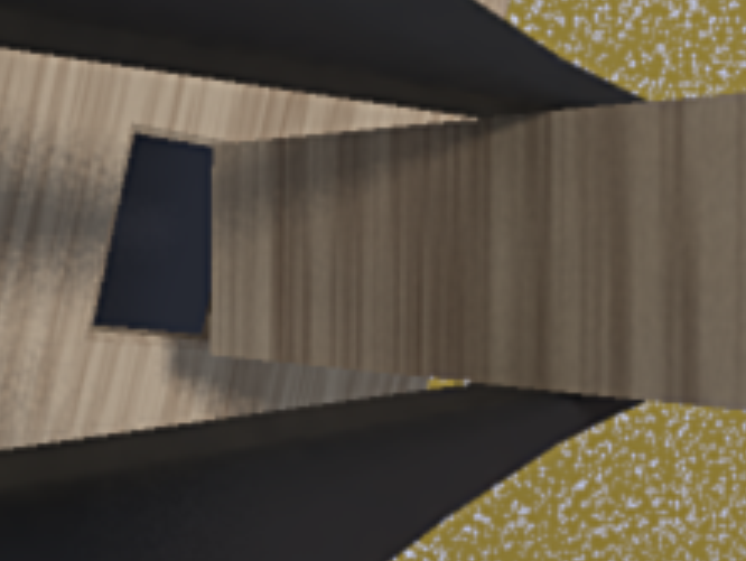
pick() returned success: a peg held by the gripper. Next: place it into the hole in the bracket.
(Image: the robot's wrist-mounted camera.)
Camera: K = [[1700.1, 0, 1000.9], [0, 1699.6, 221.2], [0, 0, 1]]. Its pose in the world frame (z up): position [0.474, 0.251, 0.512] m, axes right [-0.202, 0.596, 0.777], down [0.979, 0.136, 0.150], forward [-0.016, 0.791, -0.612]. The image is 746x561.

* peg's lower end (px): [278, 249]
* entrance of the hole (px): [182, 241]
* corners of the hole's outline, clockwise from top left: [138, 133], [264, 155], [224, 343], [95, 332]
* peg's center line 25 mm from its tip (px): [410, 250]
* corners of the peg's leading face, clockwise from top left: [212, 144], [342, 150], [340, 349], [210, 354]
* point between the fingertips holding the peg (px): [601, 250]
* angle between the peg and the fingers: 59°
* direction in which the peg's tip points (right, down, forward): [-0.73, 0.01, 0.68]
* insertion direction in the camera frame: [-0.78, -0.15, 0.61]
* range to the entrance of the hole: 19.4 cm
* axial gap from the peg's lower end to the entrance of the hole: 22.3 mm
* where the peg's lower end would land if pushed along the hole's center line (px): [165, 214]
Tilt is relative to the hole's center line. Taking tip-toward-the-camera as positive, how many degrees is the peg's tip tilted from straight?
-7 degrees
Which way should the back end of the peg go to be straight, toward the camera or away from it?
Away from the camera, by 7°.
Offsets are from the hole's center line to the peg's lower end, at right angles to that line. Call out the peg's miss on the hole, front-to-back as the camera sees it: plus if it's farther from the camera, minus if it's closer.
-2.7 mm
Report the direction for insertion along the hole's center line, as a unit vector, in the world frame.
[0.00, 0.00, -1.00]
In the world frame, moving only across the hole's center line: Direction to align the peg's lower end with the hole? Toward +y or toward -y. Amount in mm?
+y, 2.3 mm
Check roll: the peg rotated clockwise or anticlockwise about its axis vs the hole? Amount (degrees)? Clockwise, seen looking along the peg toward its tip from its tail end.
anticlockwise, 7°
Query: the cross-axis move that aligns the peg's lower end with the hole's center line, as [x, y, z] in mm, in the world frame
[2.5, 2.3, 0.0]
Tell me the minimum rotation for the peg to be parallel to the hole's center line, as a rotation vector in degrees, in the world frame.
[-6, 8, 0]
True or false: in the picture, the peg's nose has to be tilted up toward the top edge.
True
